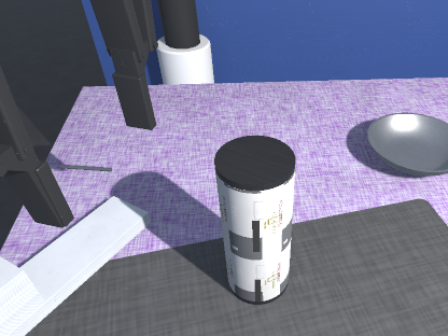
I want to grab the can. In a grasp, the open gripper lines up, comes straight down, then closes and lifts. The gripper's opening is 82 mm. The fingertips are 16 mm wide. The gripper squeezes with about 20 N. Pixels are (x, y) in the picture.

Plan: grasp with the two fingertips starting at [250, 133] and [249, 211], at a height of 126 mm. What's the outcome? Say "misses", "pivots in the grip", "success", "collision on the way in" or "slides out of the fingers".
success
